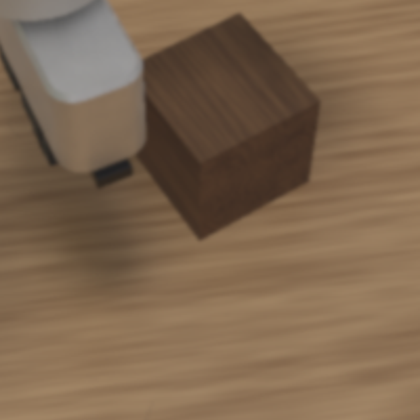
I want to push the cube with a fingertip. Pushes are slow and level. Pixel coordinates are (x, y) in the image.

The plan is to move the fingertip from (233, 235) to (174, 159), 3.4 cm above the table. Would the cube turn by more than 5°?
Yes

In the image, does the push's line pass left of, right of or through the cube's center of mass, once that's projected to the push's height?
Left of it

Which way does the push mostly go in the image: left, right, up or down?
up
